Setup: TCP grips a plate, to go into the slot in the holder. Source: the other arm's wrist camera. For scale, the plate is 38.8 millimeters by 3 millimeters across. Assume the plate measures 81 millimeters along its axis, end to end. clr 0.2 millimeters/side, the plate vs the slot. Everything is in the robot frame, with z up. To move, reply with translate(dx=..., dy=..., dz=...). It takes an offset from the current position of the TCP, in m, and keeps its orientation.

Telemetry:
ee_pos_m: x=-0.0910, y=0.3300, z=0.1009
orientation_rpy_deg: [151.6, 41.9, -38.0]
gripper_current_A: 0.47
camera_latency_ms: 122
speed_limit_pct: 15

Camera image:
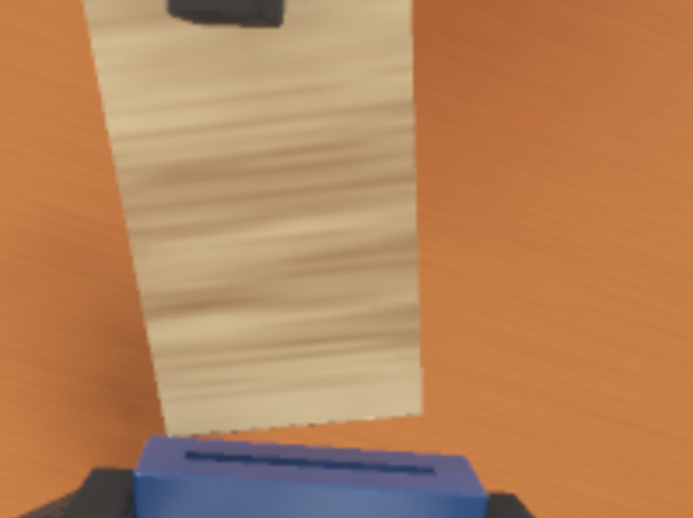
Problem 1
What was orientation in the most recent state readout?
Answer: [151.6, 41.9, -38.0]
